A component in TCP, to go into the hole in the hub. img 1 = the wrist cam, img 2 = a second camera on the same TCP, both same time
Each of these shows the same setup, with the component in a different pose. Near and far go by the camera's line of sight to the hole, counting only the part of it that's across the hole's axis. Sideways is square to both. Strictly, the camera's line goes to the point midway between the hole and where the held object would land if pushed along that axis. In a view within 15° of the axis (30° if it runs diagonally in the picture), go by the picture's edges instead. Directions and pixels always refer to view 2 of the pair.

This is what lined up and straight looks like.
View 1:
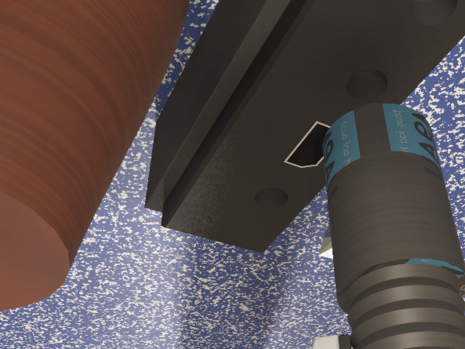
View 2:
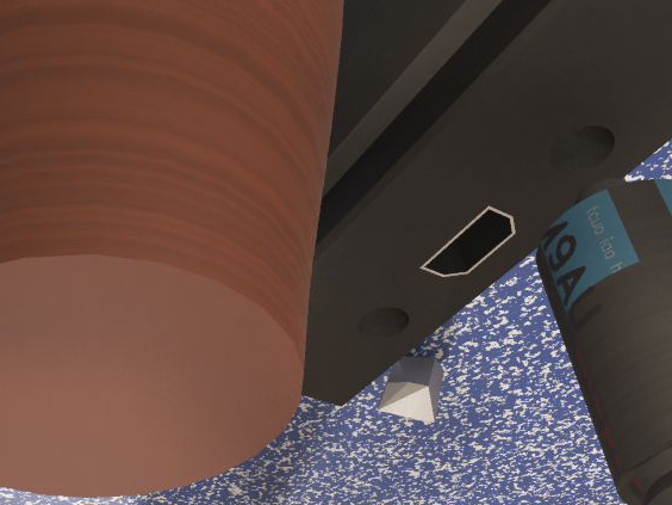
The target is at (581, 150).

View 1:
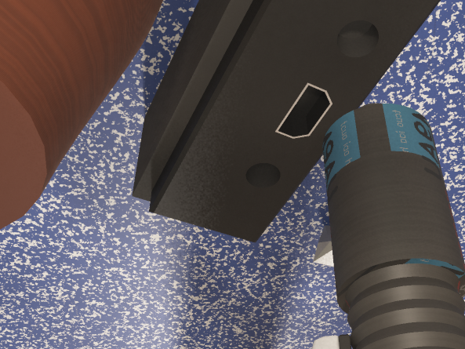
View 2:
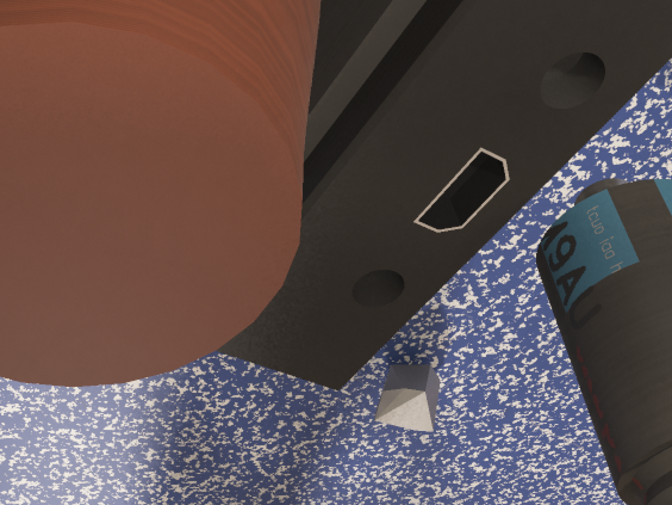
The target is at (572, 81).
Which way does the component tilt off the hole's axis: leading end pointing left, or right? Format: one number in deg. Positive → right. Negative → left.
5
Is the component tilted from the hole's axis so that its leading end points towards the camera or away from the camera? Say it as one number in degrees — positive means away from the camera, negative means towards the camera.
-3
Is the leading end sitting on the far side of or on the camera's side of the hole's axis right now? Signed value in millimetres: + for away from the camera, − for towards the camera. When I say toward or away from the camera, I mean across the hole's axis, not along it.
10.5
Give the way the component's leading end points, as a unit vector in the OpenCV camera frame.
[-0.04, -0.80, 0.60]

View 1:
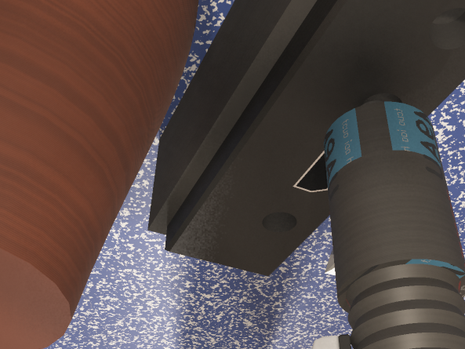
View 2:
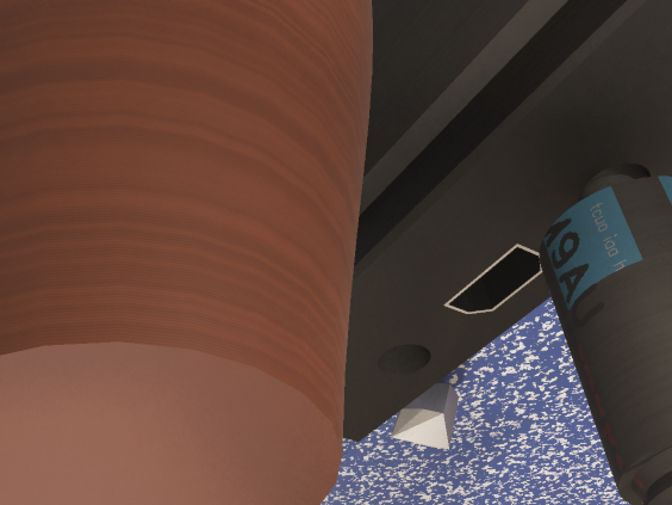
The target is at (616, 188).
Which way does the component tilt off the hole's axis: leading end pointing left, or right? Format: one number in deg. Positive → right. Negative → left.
1
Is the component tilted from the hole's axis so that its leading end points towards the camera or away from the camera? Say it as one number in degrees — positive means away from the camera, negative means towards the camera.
-1
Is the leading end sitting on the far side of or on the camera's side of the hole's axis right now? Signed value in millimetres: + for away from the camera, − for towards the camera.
-1.4
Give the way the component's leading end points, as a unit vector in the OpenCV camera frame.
[-0.04, -0.81, 0.59]

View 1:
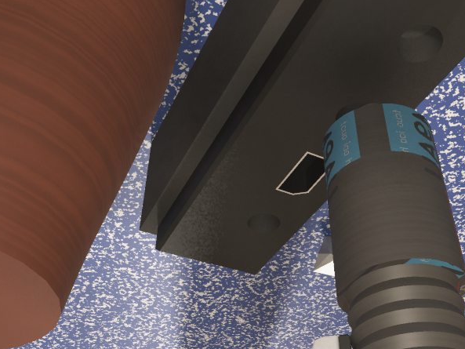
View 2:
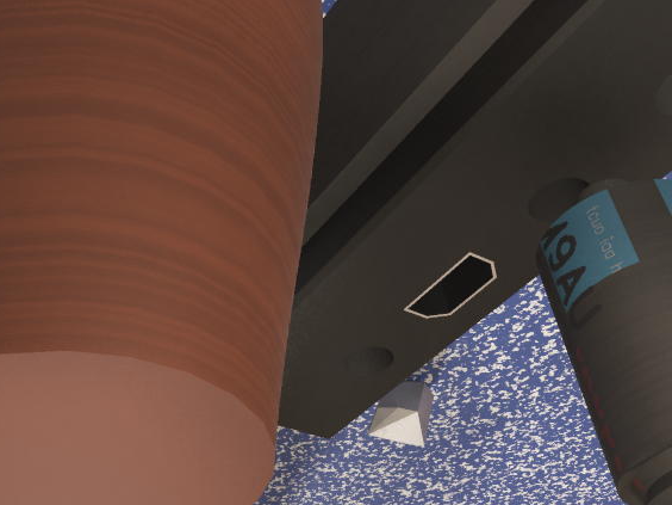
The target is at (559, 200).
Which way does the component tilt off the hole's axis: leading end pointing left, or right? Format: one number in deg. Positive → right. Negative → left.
0
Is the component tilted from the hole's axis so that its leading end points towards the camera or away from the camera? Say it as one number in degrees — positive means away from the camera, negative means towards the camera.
0
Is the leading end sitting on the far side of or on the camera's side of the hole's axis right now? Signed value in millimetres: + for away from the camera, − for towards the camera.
-5.1
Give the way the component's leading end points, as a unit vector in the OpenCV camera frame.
[-0.04, -0.80, 0.60]

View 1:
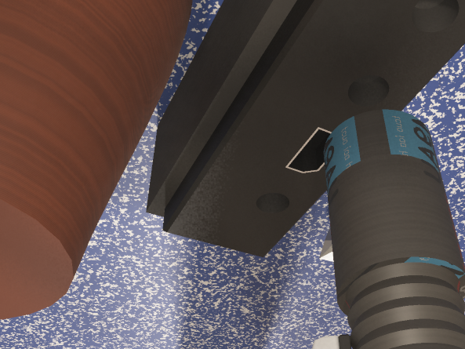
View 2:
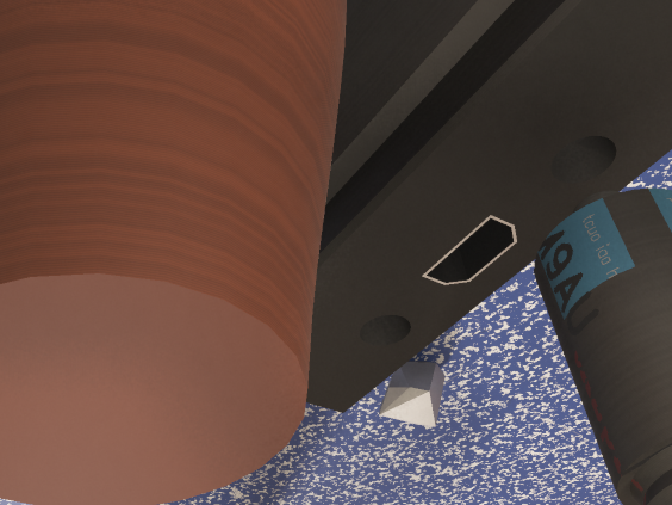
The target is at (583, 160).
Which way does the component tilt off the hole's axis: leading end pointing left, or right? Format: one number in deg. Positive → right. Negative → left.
-1
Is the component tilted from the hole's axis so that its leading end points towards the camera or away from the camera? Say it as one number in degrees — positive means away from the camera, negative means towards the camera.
2
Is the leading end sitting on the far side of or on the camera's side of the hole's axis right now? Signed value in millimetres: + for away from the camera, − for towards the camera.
1.4
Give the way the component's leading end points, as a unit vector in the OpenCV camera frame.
[-0.04, -0.77, 0.64]

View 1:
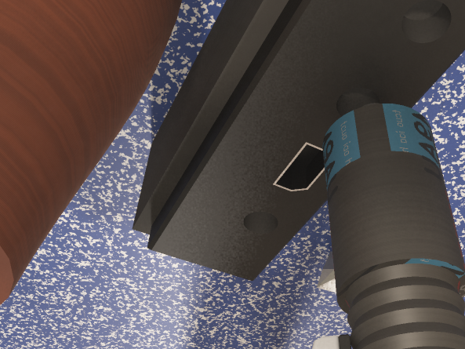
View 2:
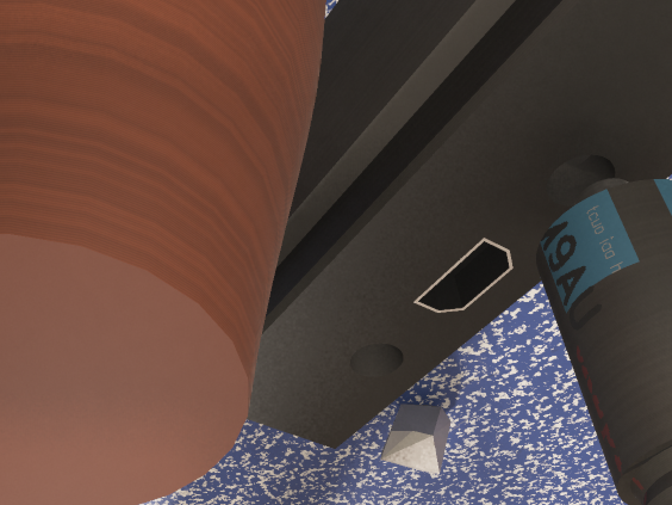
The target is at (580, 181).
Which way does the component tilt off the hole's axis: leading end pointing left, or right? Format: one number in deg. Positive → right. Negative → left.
0
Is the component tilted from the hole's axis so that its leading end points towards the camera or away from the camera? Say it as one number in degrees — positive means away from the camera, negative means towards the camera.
-4
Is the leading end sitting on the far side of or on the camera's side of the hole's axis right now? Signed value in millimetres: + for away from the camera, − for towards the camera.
3.7
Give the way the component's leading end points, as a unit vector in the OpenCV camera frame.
[-0.04, -0.80, 0.60]
